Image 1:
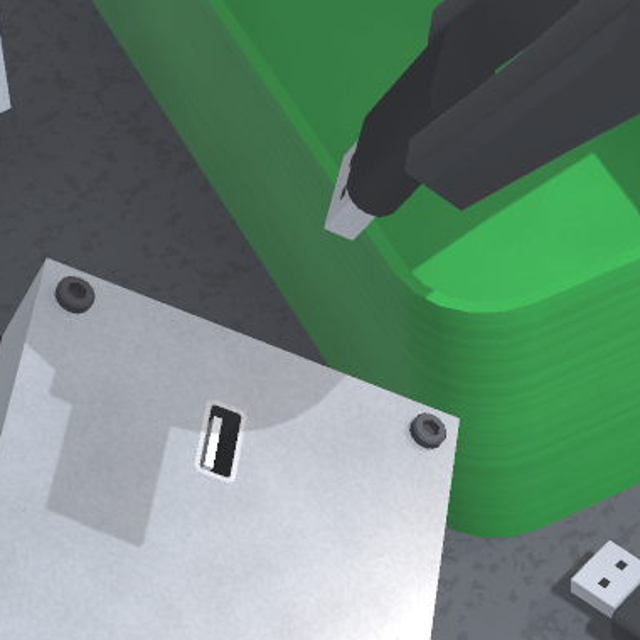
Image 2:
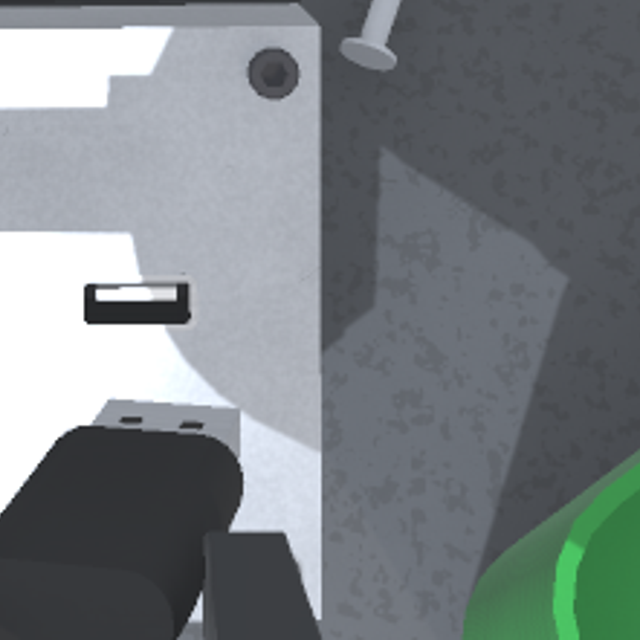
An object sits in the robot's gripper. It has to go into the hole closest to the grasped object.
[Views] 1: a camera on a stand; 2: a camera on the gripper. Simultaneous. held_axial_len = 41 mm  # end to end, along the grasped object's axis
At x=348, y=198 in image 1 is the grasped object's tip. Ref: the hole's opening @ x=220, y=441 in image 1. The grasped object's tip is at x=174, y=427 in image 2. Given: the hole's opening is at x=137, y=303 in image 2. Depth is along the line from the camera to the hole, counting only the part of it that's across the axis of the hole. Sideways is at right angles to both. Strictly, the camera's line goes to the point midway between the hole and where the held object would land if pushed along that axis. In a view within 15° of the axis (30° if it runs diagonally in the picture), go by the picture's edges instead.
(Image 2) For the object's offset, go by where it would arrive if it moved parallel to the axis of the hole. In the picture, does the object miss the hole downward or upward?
It misses upward in the picture.

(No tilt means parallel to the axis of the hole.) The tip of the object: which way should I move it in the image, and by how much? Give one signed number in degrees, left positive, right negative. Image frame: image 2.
14°

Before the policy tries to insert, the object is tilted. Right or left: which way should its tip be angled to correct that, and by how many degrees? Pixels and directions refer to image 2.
Left, 14 degrees
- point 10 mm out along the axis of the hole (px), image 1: x=244, y=407
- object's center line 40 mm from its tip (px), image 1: x=463, y=73
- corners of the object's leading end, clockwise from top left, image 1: x=343, y=155, x=372, y=168, x=352, y=241, x=323, y=229
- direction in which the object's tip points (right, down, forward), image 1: [-0.44, 0.25, 0.86]
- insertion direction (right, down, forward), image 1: [-0.48, 0.46, 0.75]
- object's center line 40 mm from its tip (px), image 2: x=63, y=613
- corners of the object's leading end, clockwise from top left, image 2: x=107, y=397, x=241, y=407, x=241, y=457, x=107, y=446
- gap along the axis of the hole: 60.0 mm
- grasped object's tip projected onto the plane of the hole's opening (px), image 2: x=151, y=261
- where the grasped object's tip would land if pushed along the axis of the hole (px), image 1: x=192, y=421
